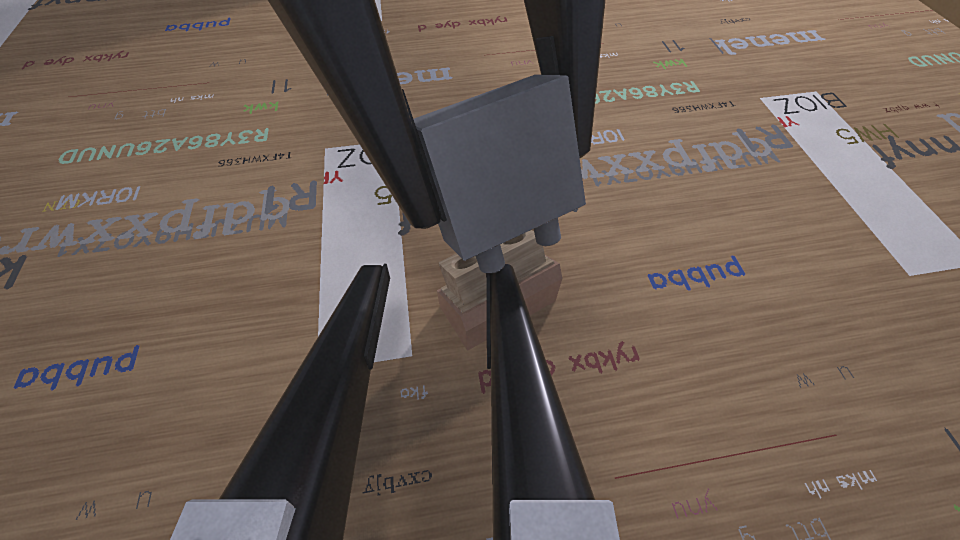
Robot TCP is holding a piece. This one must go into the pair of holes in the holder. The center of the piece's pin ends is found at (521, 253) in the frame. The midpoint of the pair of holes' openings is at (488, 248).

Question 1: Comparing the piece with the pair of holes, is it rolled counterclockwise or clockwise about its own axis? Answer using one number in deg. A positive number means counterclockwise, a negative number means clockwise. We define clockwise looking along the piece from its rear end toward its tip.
-3
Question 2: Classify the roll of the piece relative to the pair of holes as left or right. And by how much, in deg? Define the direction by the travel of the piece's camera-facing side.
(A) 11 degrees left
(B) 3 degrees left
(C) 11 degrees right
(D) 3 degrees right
B
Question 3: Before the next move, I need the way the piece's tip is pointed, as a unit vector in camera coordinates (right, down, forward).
[0.25, 0.82, 0.51]
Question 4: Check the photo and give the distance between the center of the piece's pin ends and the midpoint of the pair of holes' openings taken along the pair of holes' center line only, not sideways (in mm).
7.0 mm
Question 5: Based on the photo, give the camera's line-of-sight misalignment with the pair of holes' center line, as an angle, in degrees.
62 degrees
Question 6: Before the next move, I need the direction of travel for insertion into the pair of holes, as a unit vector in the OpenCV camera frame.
[0.25, 0.82, 0.51]
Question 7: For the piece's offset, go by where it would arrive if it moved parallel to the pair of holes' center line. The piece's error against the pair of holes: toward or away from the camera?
Toward
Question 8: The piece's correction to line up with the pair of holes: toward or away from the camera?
Away
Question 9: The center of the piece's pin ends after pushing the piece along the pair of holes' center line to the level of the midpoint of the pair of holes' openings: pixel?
(526, 273)
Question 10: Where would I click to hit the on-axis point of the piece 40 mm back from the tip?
(488, 119)
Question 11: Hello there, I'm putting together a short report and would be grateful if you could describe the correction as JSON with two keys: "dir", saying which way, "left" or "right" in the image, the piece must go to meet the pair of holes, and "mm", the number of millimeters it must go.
{"dir": "left", "mm": 9.6}
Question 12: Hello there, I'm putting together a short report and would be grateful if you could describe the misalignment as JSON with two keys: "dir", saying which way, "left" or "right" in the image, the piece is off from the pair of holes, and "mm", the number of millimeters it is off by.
{"dir": "right", "mm": 9.6}
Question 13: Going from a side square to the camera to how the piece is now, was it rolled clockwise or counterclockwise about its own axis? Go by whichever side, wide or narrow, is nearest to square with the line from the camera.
counterclockwise
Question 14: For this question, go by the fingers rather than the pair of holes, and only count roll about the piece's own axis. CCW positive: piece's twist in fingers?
-3°
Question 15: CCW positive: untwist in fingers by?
+3°
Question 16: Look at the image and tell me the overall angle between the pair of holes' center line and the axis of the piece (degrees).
0 degrees
